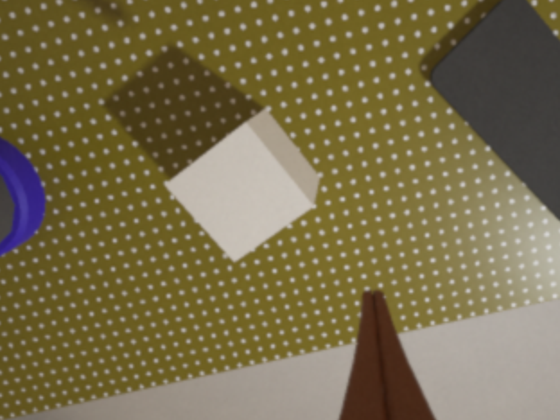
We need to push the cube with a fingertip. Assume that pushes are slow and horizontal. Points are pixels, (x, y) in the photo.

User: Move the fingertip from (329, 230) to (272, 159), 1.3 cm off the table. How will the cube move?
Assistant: It slides, and turns counterclockwise by about 25° (seen from above).

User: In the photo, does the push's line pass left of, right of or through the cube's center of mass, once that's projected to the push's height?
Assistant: Right of it

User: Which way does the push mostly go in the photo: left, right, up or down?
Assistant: up
